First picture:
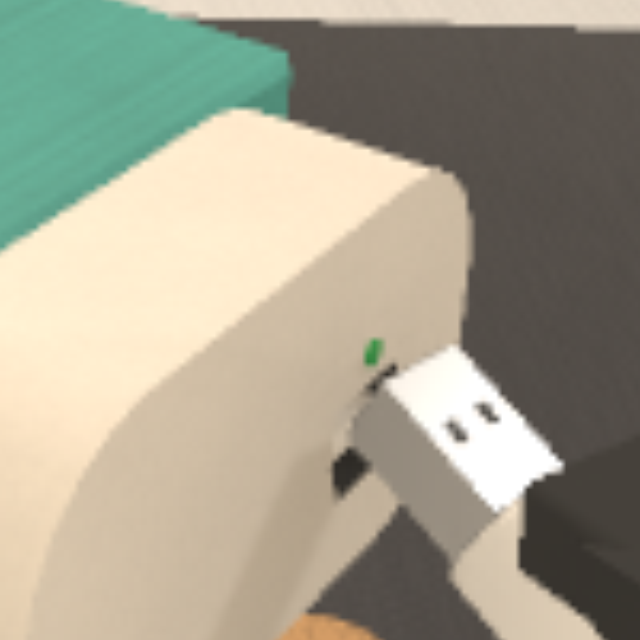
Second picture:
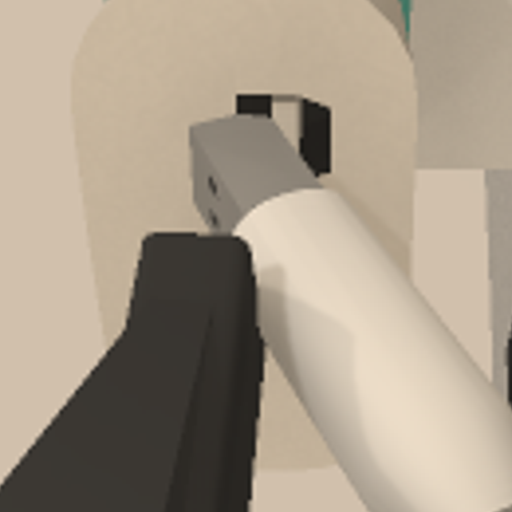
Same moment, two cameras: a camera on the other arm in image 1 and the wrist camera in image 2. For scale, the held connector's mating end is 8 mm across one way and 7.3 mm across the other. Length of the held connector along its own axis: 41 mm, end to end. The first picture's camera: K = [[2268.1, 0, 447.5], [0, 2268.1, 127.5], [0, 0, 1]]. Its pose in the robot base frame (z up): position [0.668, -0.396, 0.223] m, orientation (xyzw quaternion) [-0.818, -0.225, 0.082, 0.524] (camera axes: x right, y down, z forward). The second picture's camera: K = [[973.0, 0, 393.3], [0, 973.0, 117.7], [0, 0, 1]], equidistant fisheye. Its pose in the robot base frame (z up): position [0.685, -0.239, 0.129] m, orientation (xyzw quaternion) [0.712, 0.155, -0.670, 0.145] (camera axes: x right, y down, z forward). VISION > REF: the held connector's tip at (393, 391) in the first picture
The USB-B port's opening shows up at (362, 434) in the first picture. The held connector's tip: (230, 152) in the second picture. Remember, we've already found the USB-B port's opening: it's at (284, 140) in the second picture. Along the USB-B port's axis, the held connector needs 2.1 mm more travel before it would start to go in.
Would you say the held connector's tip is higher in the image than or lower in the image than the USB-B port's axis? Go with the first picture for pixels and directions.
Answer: Higher

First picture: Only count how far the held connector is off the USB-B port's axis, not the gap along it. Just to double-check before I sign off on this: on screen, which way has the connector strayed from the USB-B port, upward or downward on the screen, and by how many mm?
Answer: Upward, 3.5 mm

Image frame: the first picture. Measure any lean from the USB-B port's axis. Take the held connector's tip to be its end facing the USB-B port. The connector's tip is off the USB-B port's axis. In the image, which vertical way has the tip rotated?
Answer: Up

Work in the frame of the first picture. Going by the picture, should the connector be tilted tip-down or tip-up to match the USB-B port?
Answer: tip-down
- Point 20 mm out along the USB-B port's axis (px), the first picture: (621, 532)
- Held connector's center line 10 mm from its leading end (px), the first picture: (488, 500)
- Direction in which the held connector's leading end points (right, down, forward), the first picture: [-0.65, -0.71, 0.28]
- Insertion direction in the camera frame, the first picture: [-0.89, -0.28, 0.37]
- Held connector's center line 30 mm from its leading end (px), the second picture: (406, 412)
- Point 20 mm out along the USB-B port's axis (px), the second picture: (271, 268)
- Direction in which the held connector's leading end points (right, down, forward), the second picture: [-0.48, -0.53, 0.70]
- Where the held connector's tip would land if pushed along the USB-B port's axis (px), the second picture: (233, 141)
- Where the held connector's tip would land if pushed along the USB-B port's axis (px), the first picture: (366, 382)

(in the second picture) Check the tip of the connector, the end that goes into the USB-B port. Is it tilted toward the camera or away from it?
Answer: Toward the camera

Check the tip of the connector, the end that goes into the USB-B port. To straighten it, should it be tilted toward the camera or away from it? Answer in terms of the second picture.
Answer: Away from it
